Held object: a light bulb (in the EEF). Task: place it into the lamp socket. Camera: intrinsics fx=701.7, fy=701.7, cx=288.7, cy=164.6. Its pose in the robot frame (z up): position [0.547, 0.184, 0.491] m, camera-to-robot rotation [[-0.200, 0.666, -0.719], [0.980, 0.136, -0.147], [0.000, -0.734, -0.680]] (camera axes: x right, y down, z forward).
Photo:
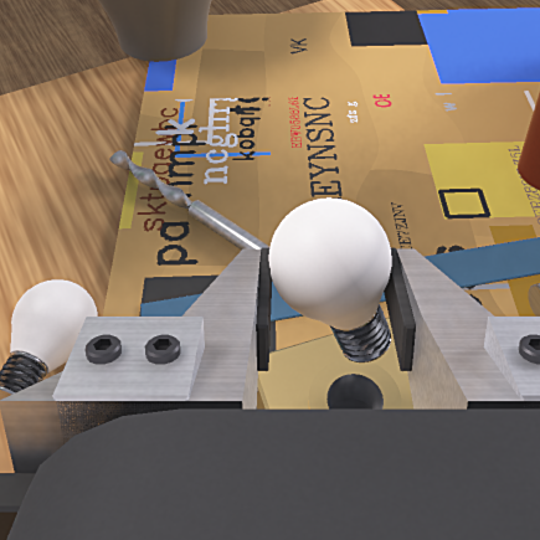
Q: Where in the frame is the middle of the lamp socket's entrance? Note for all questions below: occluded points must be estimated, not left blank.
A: [355, 399]
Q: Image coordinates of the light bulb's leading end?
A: [366, 342]
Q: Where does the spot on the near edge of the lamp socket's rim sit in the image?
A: [351, 425]
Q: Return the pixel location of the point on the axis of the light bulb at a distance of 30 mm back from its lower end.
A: [324, 248]
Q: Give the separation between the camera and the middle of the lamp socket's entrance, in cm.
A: 17.7 cm
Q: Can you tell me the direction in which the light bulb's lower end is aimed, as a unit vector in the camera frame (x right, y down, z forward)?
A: [0.34, 0.76, 0.55]
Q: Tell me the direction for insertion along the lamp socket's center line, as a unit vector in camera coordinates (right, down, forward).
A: [0.00, 0.73, 0.68]
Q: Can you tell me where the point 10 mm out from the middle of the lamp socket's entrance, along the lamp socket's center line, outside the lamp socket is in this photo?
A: [357, 377]
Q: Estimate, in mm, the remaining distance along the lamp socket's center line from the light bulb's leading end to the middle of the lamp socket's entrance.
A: 18.9 mm
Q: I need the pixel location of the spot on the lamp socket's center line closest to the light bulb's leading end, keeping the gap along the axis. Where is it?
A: [360, 355]
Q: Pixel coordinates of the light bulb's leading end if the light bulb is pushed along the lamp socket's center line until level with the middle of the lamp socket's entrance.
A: [360, 386]
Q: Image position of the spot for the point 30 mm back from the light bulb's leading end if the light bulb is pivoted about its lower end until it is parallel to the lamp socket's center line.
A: [378, 255]
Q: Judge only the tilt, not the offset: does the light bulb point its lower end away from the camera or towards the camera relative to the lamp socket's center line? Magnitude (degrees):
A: towards, 3°
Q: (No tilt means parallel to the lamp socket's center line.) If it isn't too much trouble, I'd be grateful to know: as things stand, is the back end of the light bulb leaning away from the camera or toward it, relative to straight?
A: Away
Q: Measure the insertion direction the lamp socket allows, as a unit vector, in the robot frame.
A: [0.00, 0.00, -1.00]
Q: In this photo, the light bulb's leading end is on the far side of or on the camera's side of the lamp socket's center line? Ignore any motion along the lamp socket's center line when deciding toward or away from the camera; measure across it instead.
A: far side
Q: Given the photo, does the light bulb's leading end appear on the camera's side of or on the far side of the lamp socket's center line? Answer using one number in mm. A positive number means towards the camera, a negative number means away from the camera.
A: -3.6
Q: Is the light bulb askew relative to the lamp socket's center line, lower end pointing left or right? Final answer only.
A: right
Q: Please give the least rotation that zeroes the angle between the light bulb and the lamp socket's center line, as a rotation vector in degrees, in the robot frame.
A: [-21, 3, 0]
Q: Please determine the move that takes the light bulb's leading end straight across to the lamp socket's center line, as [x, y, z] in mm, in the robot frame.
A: [3.6, -0.9, 0.0]
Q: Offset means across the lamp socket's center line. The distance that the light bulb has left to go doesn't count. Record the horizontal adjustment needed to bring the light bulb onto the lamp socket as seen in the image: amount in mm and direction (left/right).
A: 1.0 mm left
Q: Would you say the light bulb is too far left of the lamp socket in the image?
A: No
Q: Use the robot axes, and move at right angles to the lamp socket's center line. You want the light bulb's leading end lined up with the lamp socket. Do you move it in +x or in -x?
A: +x
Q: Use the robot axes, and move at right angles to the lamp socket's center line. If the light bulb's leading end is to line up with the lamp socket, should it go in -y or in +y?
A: -y
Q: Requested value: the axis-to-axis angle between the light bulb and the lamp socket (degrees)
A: 21°
